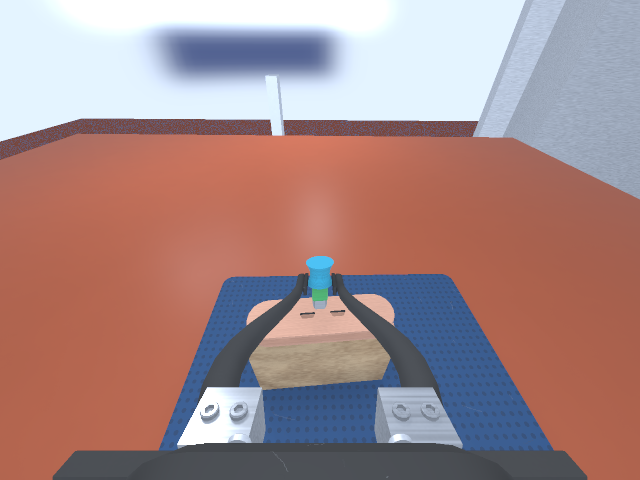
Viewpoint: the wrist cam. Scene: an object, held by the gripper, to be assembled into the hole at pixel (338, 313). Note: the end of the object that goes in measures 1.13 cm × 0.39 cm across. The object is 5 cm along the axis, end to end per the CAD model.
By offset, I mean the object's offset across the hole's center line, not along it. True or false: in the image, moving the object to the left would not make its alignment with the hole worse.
False
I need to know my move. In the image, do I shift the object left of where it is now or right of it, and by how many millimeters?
Right of it, 14.8 mm
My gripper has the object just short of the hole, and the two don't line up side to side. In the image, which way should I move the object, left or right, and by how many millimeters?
Right, 14.8 mm
